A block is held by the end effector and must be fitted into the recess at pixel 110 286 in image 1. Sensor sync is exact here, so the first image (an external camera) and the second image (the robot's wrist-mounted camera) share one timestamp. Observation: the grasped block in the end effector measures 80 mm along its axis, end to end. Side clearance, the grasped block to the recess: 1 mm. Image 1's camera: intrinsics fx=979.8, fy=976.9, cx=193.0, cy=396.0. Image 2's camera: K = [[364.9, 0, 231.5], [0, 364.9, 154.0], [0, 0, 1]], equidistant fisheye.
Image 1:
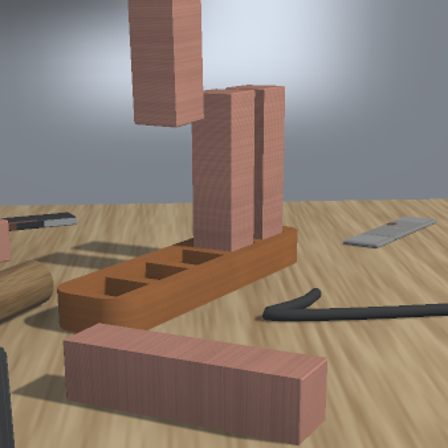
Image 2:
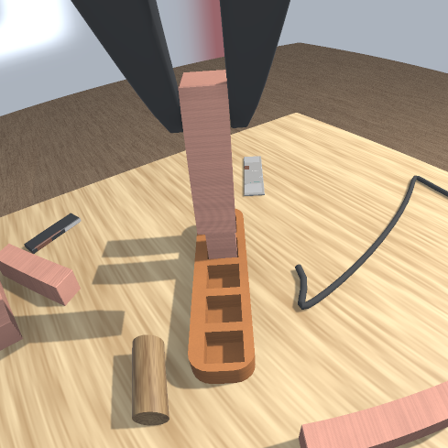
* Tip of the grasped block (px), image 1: (169, 122)
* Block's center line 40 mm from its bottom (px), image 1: (165, 15)
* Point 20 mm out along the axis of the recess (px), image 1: (108, 235)
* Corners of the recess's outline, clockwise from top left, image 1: (70, 289), (105, 276), (150, 283), (116, 296)
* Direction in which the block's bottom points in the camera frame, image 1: [0.03, 0.91, 0.42]
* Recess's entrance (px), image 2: (223, 346)
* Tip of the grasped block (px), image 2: (217, 221)
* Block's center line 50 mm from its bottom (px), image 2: (209, 139)
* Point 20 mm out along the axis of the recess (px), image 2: (220, 326)
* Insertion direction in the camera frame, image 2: [0.07, 0.89, 0.45]
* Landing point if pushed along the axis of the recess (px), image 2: (225, 293)
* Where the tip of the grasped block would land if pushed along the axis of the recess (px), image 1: (172, 265)

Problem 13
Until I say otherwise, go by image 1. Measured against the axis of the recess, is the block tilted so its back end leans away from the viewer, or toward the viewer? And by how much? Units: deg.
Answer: Toward, 3 degrees

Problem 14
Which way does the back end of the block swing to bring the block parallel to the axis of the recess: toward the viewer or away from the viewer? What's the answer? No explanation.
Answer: Away

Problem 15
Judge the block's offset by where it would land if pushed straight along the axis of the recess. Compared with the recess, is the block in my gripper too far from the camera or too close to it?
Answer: It's too far from the camera.

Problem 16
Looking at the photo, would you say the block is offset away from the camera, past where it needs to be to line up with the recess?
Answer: Yes

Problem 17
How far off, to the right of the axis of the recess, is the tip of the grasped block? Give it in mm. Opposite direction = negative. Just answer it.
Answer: 25

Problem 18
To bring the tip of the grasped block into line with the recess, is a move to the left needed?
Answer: Yes

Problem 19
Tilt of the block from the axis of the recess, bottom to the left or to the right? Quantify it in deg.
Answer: Right, 1 degree

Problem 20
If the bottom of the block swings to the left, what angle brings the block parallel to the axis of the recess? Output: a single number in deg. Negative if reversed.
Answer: 1
